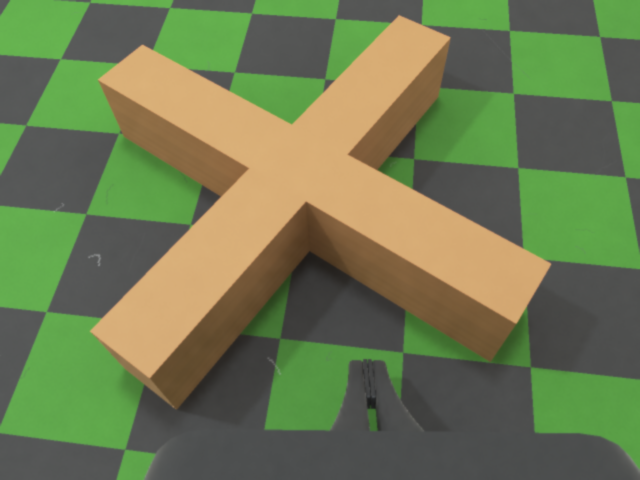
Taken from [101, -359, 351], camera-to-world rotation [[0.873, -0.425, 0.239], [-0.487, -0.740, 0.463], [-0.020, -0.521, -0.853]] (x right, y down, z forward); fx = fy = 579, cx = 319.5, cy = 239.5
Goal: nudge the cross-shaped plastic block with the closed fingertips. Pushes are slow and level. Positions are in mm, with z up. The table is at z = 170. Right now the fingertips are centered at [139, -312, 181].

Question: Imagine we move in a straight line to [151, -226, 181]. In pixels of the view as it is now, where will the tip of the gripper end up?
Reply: [272, 158]

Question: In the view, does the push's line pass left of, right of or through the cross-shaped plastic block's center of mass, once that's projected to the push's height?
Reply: Left of it

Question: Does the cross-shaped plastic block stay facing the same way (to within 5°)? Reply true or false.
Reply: false
